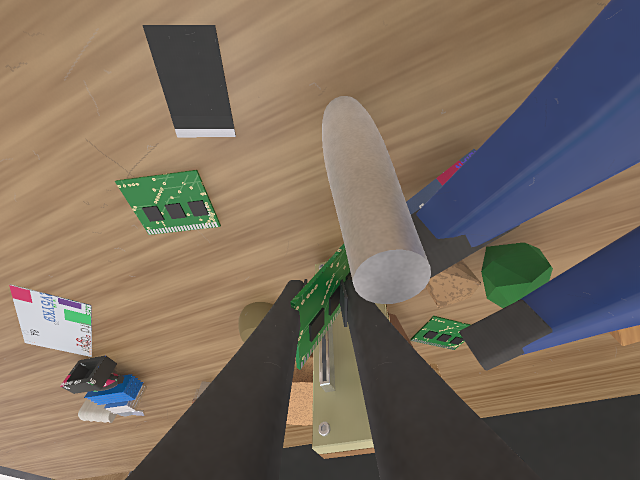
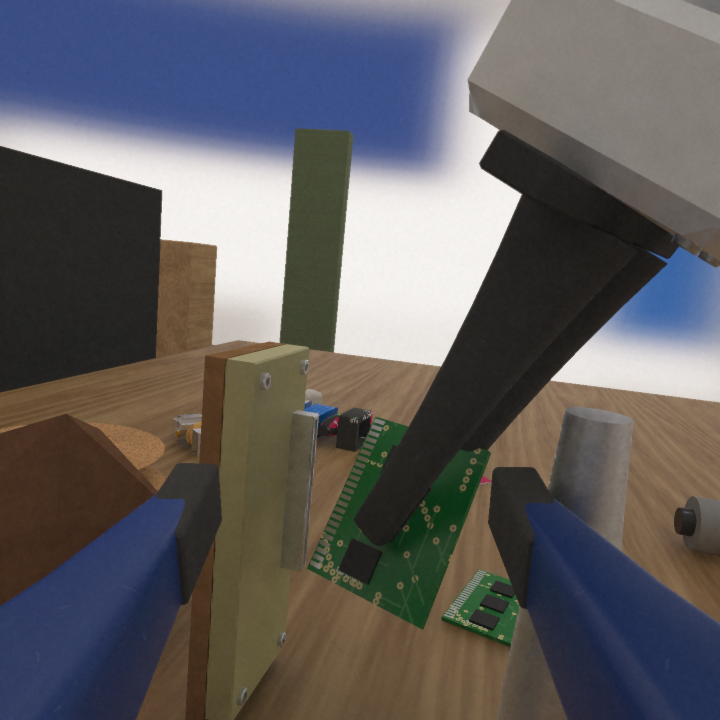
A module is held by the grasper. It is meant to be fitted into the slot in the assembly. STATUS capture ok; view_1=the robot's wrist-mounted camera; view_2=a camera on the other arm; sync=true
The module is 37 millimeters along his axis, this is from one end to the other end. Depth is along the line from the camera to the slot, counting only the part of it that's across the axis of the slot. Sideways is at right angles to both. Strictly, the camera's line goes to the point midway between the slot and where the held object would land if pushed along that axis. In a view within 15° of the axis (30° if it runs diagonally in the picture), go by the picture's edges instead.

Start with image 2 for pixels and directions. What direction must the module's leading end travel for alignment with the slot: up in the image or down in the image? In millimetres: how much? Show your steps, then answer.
Leading end at (343, 490), slot at (310, 493)
Gap along the axis ≈ 12.5 mm
Pushed straight in, it lands at (303, 482)
Its miss has a component of 10.0 px up in the image
Scale that way ≈ 3.4 px/mm
Offset = 10.0 / 3.4 = 2.9 mm
=> down, 2.9 mm
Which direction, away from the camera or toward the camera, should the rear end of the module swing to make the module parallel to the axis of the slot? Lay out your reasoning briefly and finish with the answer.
If it were straight, the module would be seen about 76° from end-on
It's seen about 57° from end-on
Its rear end leans 76 - 57 = 19° toward the camera, so its leading end points away from the camera
=> away
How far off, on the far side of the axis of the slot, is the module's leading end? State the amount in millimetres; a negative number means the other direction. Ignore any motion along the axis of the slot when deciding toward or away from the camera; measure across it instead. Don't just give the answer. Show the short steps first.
Image 2: leading end at (343, 490), slot at (310, 493)
Image 1: leading end at (329, 324), slot at (323, 331)
Let g be the gap along the axis, d the offset away from image 2's camera, and s the offset downward in image 2
s ≈ -2.9 mm
In image 2 it looks 9.2 mm out along the axis: 0.96 g + 0.3 d = 9.2
In image 1 it looks 3.8 mm across the axis (right is positive): -0.65 d + 0.76 s = 3.8
Solving: g = 12.5 mm, d = -9.2 mm
=> -9.2
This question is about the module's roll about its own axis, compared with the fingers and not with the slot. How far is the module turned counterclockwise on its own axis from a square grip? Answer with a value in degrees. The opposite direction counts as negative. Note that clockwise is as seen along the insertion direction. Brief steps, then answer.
Across its leading end, its midline runs from (308, 567) to (375, 418)
Square in the fingers, that would run from (334, 564) to (352, 413)
So it's rolled about 32° clockwise
=> -32
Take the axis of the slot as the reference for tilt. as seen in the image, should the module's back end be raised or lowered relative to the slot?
it should be raised.
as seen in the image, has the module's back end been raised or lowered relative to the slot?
it's been lowered.
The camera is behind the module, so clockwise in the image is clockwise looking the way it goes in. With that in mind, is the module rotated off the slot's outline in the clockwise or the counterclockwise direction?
It's rotated off in the clockwise direction.
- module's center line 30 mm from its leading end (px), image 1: (331, 273)
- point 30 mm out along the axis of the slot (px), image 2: (405, 513)
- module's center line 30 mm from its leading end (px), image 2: (433, 526)
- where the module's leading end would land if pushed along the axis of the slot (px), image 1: (338, 339)
